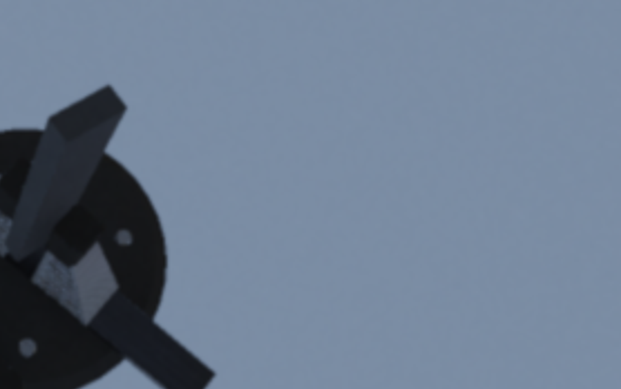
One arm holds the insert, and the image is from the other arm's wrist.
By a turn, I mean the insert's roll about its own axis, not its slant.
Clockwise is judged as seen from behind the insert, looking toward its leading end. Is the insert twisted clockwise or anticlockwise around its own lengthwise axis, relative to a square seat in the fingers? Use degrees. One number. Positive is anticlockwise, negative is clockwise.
+13.8

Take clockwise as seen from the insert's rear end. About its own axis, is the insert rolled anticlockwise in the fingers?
yes

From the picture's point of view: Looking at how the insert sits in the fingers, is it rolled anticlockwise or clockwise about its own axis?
clockwise
